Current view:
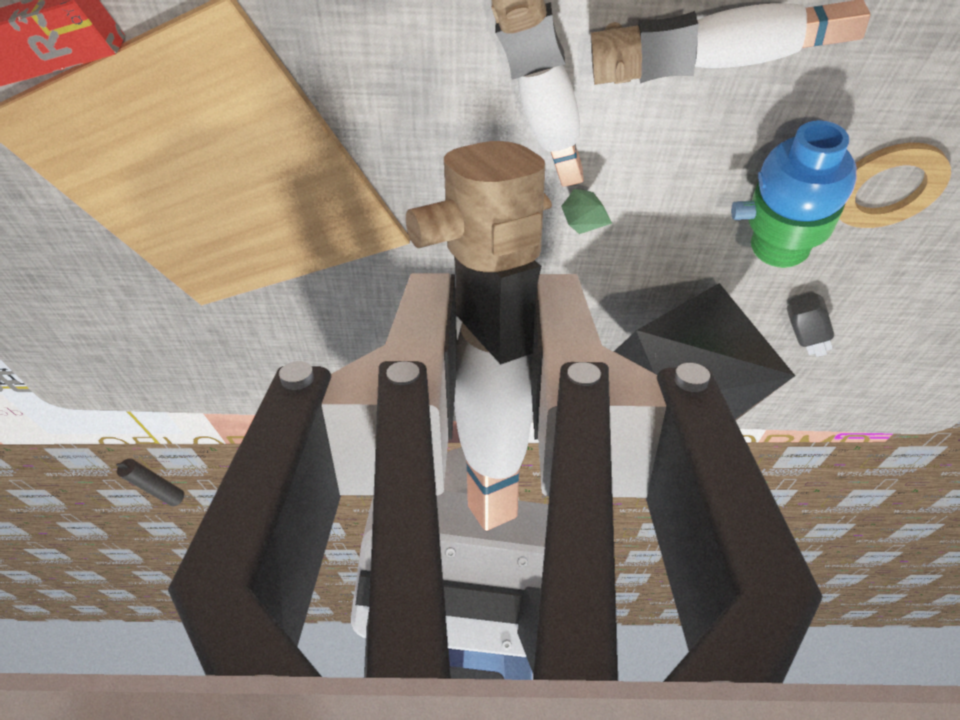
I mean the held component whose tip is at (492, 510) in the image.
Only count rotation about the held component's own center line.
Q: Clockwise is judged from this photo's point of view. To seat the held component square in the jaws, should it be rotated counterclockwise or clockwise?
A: clockwise
